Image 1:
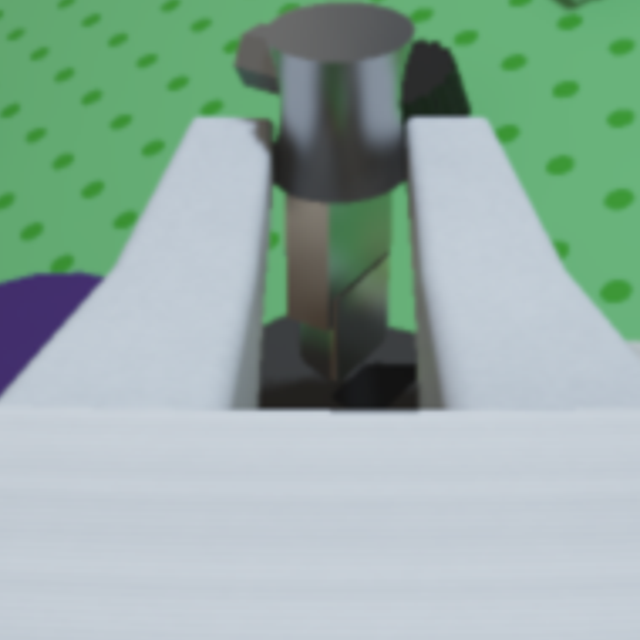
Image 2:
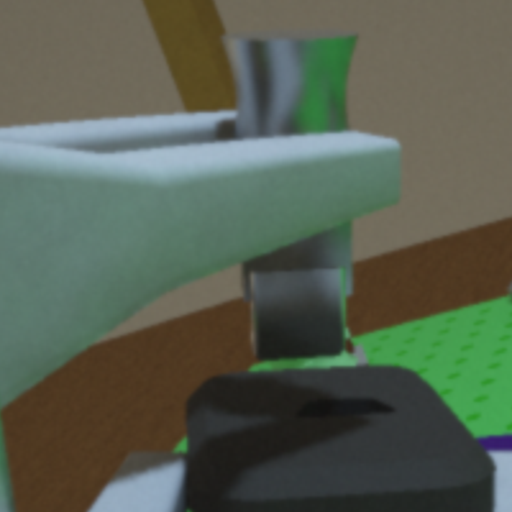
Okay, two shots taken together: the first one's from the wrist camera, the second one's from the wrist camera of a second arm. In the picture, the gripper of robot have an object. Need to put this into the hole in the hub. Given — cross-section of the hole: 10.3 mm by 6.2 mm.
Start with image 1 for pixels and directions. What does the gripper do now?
Tilt the object's tail end 6° left and 5° to the far side, pivoting on its tip. Move the object 2.9 mm right and 3.6 mm to the far side. Then guide it straight in.
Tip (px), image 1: [339, 353]
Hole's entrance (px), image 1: [375, 386]
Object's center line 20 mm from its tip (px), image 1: [340, 160]
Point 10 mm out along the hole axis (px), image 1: [364, 295]
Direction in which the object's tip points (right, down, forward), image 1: [0.00, 0.89, 0.46]
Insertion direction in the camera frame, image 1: [0.11, 0.92, 0.38]
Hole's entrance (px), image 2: [343, 406]
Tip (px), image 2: [297, 350]
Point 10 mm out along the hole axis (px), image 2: [341, 312]
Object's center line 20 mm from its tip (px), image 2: [292, 156]
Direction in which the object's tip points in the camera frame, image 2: [0.01, 0.88, 0.48]
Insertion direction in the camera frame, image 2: [0.02, 0.94, 0.35]
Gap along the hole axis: 6.2 mm
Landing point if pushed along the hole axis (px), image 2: [299, 408]
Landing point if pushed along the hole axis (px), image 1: [347, 410]
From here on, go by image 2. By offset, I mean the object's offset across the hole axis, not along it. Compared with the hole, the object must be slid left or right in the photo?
Right
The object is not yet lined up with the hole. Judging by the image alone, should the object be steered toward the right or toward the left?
Toward the right
